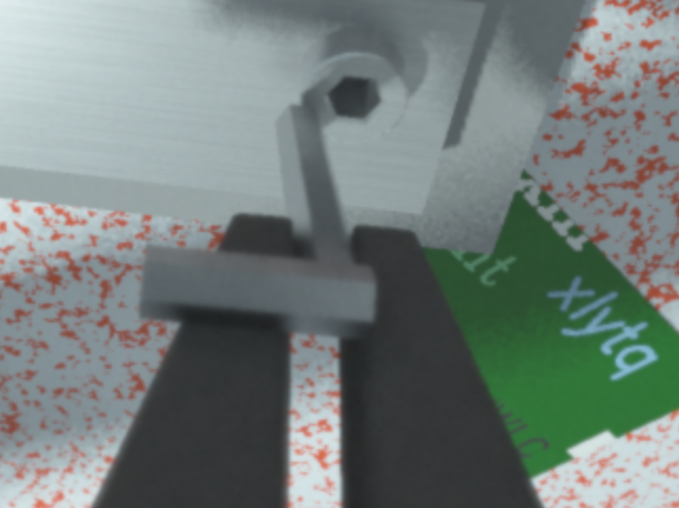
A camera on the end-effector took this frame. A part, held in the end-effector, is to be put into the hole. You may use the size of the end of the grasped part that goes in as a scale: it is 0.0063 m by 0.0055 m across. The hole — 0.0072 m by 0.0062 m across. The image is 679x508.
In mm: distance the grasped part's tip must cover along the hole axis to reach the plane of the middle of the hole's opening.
1 mm
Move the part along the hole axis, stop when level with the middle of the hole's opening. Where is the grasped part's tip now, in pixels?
(298, 120)
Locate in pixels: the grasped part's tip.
(298, 123)
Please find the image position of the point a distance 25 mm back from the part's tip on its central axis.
(313, 199)
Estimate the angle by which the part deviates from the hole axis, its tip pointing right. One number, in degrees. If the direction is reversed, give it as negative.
-4
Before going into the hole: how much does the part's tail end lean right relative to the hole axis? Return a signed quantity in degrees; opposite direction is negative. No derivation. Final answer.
4
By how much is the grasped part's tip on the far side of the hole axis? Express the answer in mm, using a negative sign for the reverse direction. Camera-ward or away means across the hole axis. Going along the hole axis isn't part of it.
2
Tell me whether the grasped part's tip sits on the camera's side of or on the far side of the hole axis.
Far side
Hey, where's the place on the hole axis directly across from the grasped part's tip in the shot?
(355, 103)
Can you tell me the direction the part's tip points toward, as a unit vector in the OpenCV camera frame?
[-0.02, -0.32, 0.95]
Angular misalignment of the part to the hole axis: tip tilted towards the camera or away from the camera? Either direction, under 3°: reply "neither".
Away
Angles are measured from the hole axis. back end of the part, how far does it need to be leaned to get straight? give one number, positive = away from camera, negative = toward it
+16°
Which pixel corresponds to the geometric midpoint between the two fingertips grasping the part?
(316, 247)
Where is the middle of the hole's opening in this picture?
(354, 100)
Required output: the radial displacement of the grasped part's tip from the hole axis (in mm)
8
